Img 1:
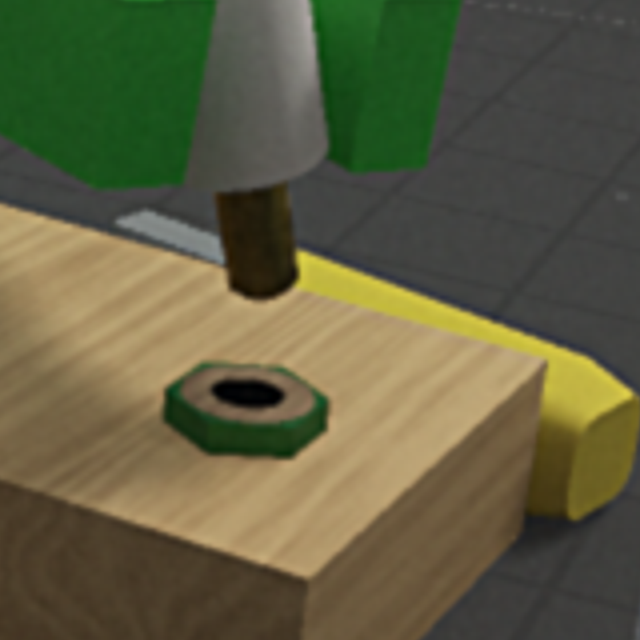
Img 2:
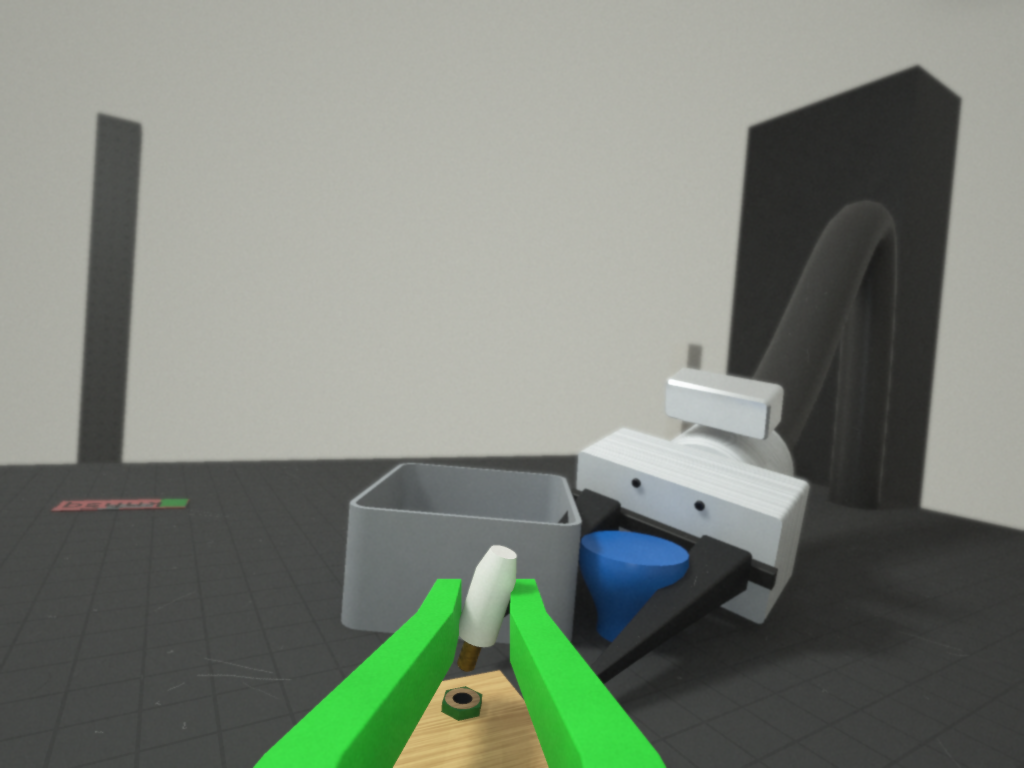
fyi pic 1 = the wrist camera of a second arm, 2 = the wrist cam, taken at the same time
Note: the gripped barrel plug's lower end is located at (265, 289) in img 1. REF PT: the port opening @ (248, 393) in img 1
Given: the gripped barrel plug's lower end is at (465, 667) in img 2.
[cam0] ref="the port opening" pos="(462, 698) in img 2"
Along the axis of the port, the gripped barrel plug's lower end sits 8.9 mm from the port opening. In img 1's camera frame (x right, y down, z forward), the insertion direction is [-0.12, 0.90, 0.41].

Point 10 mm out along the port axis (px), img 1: (261, 272)
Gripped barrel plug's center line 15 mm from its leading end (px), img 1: (237, 104)
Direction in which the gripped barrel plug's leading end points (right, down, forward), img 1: [0.11, 0.87, 0.49]
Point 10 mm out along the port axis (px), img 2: (465, 664)
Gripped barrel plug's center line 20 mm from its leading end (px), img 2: (485, 606)
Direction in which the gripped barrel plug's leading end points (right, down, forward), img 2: [-0.31, 0.95, 0.10]
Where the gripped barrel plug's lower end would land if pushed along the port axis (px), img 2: (462, 696)
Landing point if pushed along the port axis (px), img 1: (253, 397)
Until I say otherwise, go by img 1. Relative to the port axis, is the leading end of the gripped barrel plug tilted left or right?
Right
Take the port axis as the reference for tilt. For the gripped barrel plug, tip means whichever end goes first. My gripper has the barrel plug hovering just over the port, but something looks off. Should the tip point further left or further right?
Further left.
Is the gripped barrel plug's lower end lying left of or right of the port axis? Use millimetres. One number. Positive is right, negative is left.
0.4
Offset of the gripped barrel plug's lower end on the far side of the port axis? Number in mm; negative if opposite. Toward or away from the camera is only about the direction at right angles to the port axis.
-0.5
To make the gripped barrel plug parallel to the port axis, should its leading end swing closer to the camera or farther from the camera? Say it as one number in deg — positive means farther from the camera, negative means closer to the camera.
-5
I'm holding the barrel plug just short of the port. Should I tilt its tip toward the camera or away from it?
Toward the camera.
